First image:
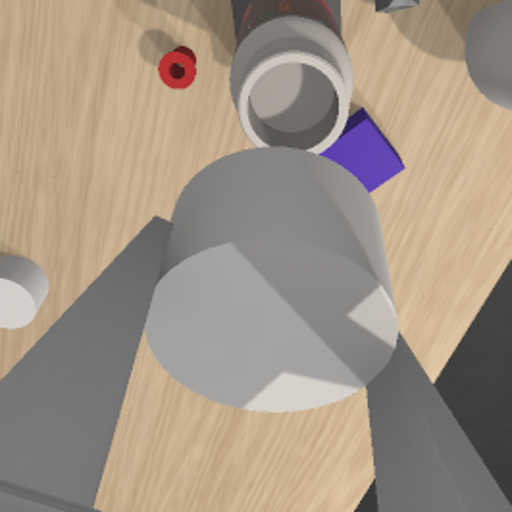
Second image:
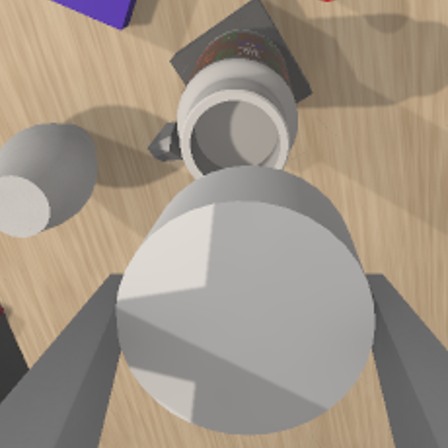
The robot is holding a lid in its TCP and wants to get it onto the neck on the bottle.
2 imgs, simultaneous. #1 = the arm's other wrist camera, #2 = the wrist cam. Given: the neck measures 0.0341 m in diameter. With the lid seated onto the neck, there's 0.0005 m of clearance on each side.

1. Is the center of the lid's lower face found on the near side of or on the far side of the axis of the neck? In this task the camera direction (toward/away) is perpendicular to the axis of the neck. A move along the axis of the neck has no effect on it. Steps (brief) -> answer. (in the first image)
The first image: leading end at [275, 237], neck at [293, 109]
The second image: leading end at [251, 266], neck at [235, 145]
Let g be the gap along the axis, d the offset away from the first image's camera, and s the offset to the right in the first image
s ≈ -4.9 mm
In the first image it looks 23.1 mm out along the axis: 0.32 g + 0.95 d + 0.04 s = 23.1
In the second image it looks 22.2 mm out along the axis: 0.29 g - 0.77 d + 0.56 s = 22.2
Solving: g = 79.8 mm, d = -2.3 mm
=> near side

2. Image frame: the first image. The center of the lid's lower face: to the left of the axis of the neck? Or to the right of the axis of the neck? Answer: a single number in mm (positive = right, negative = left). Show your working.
Leading end at [275, 237], neck at [293, 109]
Gap along the axis ≈ 79.7 mm
Pushed straight on, it lands at [276, 102]
Its miss has a component of 16.2 px left
Scale that way ≈ 3.31 px/mm
Offset = 16.2 / 3.31 = 4.9 mm
=> -4.9

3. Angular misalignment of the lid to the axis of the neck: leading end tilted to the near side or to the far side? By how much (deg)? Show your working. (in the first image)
Leading end at [275, 237]
20 mm back along its center line: [271, 313]
If it were straight, that would be at [274, 301]
The difference has a component of 12.8 px to the far side
At about 4.96 px/mm, that's 12.8 / 4.96 = 2.6 mm
Its back end leans asin(2.6 / 20) = 7° that way, so its leading end points to the near side
=> near side, 7 degrees

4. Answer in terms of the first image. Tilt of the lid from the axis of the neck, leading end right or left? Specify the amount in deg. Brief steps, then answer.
Leading end at [275, 237]
20 mm back along its center line: [271, 313]
If it were straight, that would be at [274, 301]
The difference has a component of 4.0 px left
At about 6.25 px/mm, that's 4.0 / 6.25 = 0.6 mm
Its back end leans asin(0.6 / 20) = 2° that way, so its leading end points right
=> right, 2 degrees

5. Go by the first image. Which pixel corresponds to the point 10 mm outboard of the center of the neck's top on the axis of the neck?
[293, 120]

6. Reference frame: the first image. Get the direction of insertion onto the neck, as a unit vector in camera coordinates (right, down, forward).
[0.01, -0.54, 0.84]

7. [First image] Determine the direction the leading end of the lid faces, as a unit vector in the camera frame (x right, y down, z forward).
[0.04, -0.64, 0.77]

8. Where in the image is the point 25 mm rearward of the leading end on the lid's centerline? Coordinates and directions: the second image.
[244, 326]

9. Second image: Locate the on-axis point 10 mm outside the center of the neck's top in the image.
[234, 155]

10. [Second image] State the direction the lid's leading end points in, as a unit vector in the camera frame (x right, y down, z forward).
[0.05, -0.35, 0.94]

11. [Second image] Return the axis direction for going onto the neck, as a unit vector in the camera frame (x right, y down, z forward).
[0.01, -0.46, 0.89]

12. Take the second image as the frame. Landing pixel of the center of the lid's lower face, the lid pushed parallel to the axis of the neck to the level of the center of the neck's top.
[252, 144]
